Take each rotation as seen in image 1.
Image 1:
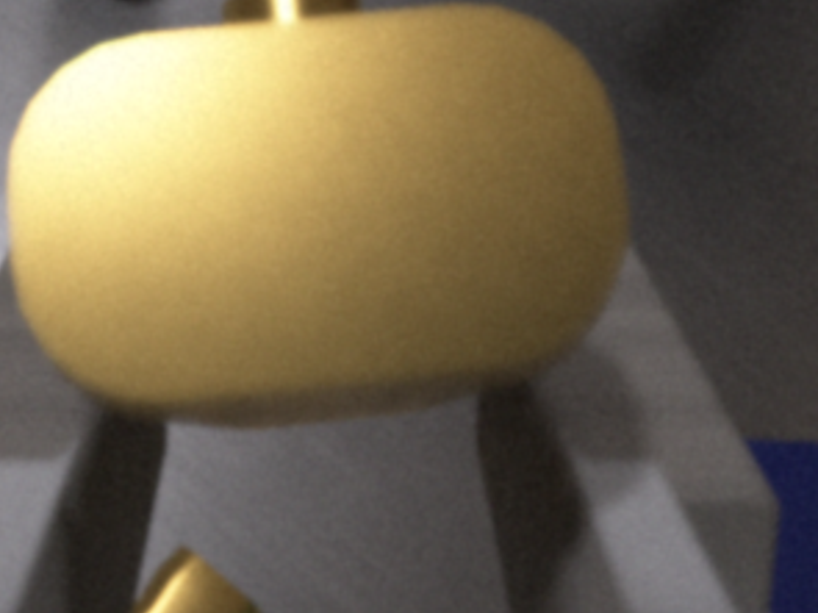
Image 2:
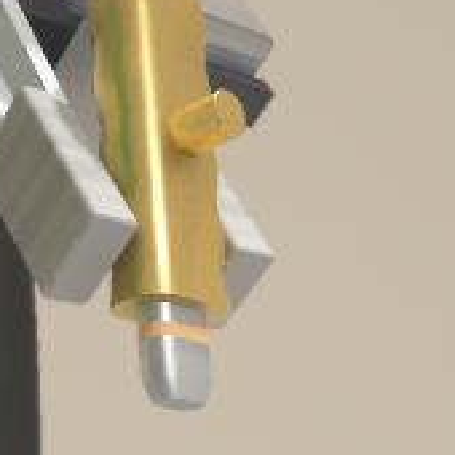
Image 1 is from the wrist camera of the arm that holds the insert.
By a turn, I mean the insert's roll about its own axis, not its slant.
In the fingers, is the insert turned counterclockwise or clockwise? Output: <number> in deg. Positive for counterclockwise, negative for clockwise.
6
